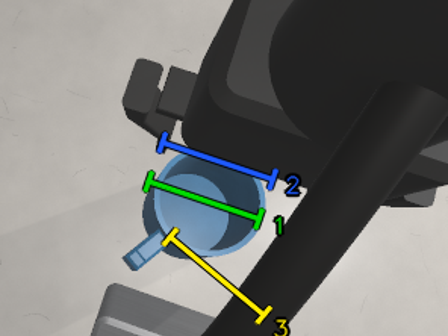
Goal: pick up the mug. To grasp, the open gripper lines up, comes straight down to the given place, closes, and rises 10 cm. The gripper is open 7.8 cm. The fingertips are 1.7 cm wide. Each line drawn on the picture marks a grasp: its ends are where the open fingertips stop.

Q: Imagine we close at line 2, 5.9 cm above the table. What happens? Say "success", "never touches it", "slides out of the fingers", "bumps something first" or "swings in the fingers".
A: slides out of the fingers
